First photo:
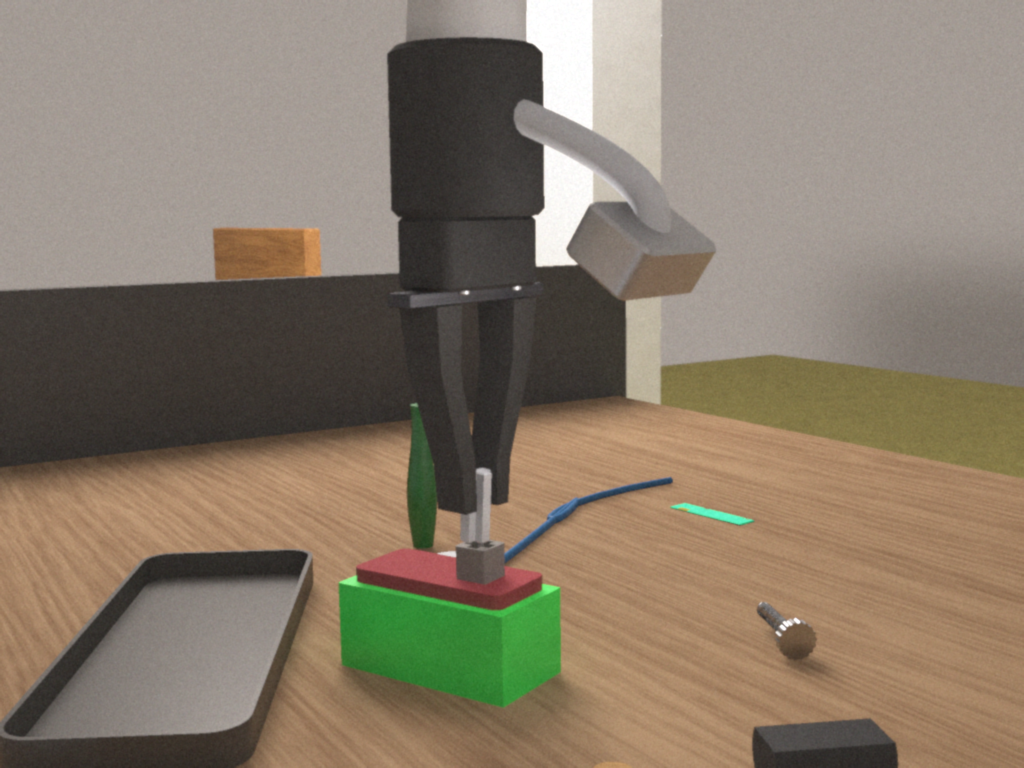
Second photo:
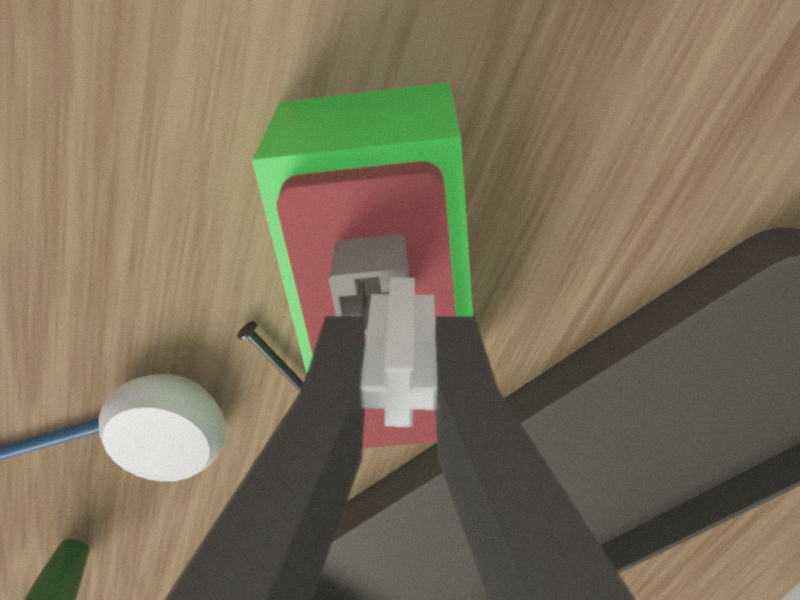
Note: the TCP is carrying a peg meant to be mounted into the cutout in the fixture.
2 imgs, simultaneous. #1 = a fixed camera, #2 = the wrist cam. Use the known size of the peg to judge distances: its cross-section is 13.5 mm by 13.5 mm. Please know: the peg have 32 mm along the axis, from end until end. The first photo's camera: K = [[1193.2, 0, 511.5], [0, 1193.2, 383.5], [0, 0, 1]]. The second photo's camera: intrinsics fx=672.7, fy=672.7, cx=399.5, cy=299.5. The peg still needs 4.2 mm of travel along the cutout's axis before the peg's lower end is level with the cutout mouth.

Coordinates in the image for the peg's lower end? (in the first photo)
(474, 539)

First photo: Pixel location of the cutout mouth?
(480, 544)

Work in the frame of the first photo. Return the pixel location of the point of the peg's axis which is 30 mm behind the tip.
(476, 475)

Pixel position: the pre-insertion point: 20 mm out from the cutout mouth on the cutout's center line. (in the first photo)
(479, 502)

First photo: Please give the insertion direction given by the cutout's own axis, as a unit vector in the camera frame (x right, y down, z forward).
[0.02, 0.99, 0.14]

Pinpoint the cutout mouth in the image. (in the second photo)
(371, 304)

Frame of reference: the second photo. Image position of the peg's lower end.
(402, 303)

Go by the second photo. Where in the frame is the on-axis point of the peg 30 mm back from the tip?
(399, 392)

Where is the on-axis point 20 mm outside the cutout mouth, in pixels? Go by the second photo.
(367, 360)

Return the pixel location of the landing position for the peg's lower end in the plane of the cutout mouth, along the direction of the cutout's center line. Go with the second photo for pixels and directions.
(402, 292)

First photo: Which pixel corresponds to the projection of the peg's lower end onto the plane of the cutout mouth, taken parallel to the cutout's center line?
(474, 548)

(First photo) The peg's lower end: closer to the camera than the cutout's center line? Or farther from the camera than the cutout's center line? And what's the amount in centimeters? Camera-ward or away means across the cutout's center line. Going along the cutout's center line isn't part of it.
closer, 0.74 cm

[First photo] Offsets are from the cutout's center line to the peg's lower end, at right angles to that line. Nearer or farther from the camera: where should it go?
farther

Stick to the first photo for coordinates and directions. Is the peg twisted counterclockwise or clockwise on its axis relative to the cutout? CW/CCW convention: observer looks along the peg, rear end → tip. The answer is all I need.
clockwise

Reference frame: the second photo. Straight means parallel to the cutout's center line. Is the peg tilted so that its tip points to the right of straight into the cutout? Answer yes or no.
yes

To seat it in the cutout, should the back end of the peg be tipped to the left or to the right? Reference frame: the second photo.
right

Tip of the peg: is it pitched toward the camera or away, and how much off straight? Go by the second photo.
Away, 2°
